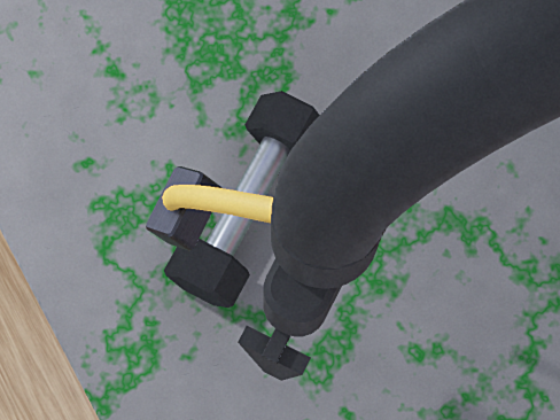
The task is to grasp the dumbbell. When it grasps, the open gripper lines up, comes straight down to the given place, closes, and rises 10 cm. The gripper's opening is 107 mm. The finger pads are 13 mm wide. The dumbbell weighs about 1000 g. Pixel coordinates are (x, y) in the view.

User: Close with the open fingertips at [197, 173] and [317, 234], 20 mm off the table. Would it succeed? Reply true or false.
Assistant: true
